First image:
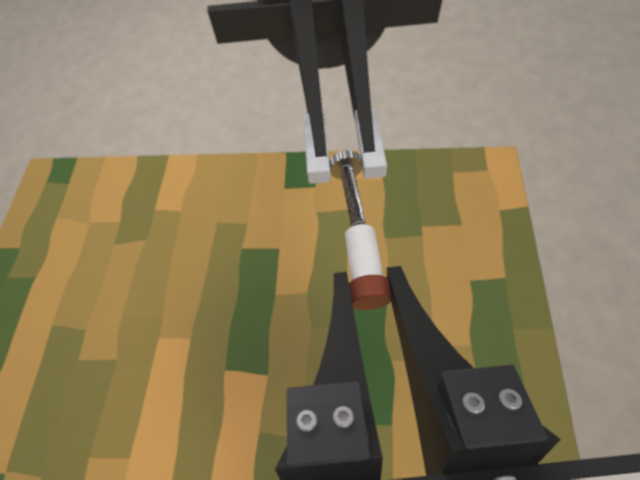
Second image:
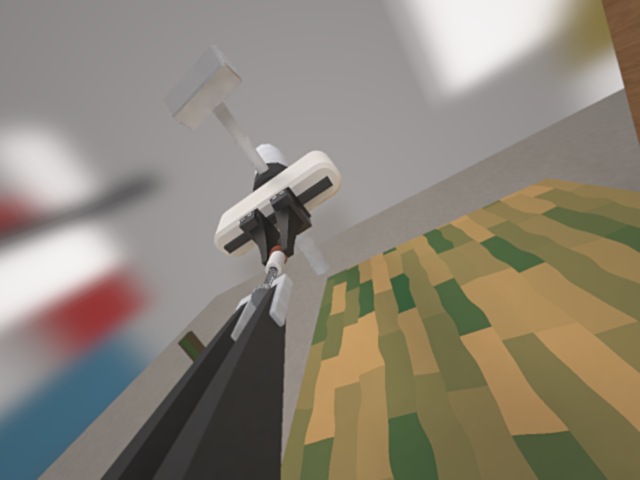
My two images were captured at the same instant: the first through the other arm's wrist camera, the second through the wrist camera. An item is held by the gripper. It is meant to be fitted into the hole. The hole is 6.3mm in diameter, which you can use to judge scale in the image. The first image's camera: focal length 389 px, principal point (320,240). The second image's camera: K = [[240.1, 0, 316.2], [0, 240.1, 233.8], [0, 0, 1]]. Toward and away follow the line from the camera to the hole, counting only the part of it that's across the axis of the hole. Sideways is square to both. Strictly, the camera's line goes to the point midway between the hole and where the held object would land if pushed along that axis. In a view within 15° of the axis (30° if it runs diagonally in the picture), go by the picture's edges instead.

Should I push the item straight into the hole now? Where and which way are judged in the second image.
Yes. It's lined up and straight, so push it straight in.
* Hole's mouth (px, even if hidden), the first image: (359,231)
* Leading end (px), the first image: (358,225)
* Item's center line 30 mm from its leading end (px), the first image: (346,166)
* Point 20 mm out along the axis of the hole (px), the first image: (352,189)
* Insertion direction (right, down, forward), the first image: [0.09, 0.87, -0.49]
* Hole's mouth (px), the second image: (273,270)
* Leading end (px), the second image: (272,272)
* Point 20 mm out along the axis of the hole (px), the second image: (267,285)
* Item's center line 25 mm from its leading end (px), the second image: (266,291)
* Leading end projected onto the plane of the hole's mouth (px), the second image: (273,270)
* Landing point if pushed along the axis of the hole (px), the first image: (359,231)
